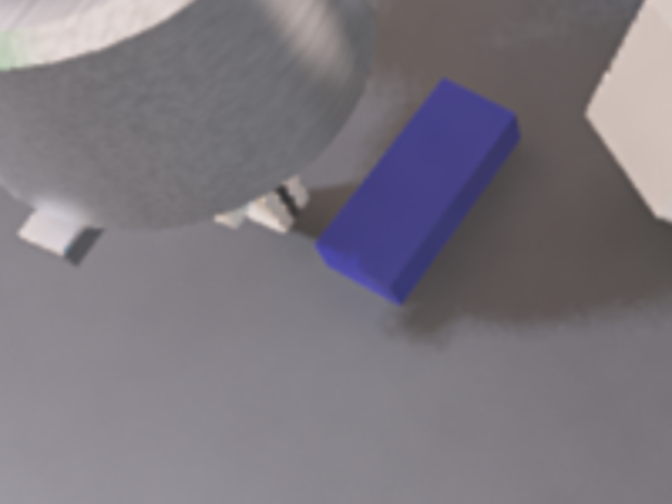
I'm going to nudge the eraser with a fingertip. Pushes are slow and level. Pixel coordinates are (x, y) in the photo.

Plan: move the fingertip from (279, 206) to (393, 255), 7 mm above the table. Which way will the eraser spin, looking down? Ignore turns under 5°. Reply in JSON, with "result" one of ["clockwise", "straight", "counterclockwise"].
{"result": "counterclockwise"}
